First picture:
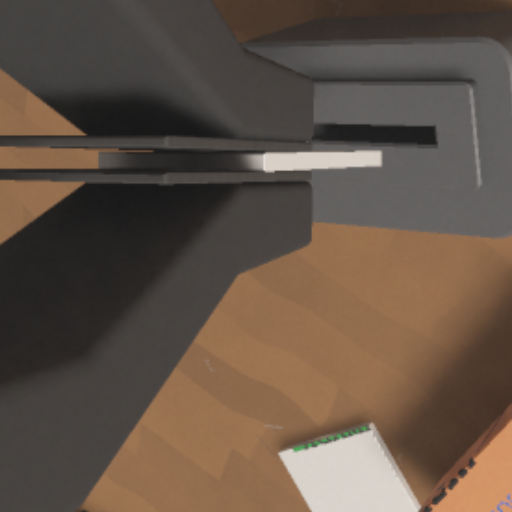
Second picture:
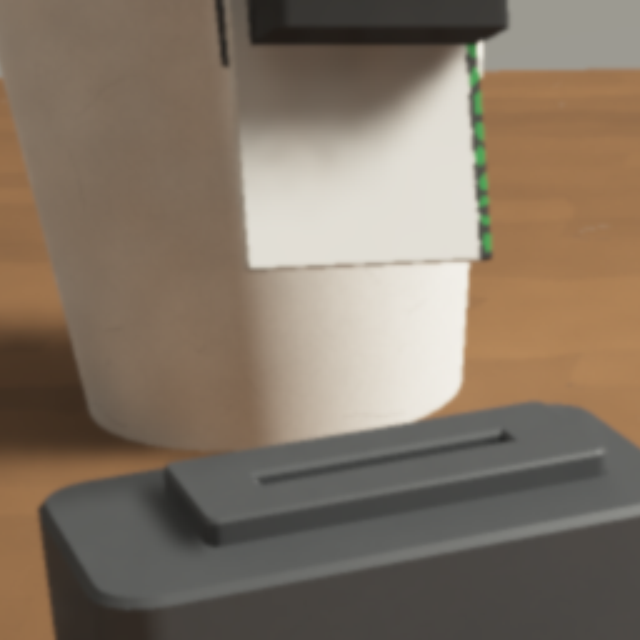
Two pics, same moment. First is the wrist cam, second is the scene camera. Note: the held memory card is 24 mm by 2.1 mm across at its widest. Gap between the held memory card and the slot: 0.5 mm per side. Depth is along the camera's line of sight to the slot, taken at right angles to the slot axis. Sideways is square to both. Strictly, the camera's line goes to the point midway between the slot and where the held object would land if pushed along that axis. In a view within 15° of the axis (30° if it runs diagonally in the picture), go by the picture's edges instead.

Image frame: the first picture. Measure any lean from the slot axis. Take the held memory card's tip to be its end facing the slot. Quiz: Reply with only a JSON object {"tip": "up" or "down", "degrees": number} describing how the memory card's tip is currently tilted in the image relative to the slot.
{"tip": "down", "degrees": 13}

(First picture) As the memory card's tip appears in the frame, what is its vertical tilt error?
Tip tilted down

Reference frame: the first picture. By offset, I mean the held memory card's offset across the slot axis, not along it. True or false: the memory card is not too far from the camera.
True

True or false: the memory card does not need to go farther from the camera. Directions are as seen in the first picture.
False

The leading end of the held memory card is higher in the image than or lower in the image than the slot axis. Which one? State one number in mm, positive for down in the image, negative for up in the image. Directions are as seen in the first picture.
-1

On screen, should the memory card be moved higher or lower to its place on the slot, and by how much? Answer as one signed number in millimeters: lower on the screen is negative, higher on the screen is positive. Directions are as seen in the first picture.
-1 mm

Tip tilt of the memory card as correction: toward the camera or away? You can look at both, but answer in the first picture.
As correction, the tip should be tilted 13° toward the camera.

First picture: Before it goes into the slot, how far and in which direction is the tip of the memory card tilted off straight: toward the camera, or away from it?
13° away from the camera

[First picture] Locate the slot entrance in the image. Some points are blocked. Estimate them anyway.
(368, 134)

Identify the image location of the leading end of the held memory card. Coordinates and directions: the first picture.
(309, 157)

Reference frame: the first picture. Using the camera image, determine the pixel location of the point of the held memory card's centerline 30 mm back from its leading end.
(187, 160)

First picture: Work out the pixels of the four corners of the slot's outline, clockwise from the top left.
(305, 123), (433, 127), (435, 145), (308, 140)

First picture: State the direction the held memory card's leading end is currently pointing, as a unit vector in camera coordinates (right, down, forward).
[0.39, -0.01, 0.92]

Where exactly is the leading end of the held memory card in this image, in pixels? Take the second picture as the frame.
(370, 265)

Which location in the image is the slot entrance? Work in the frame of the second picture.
(384, 456)

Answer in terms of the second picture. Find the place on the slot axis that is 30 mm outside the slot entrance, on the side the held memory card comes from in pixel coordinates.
(360, 152)

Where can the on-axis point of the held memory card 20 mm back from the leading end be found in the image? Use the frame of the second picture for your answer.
(355, 54)

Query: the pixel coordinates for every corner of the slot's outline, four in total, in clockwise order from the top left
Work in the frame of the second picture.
(254, 473), (499, 430), (510, 439), (263, 483)

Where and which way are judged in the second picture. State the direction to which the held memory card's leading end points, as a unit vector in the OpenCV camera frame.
[0.07, 1.00, 0.05]

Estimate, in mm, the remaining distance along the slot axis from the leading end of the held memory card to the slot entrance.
19 mm

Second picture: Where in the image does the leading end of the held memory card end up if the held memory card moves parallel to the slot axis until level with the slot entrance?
(384, 449)

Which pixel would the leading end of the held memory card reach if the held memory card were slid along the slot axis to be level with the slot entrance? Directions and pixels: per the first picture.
(369, 123)

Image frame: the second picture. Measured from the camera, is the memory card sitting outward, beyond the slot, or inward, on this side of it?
Outward

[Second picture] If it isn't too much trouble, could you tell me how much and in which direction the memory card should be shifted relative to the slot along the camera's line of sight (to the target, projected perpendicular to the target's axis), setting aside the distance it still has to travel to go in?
2 mm toward the camera

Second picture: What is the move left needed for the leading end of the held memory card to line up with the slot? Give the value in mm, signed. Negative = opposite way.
0
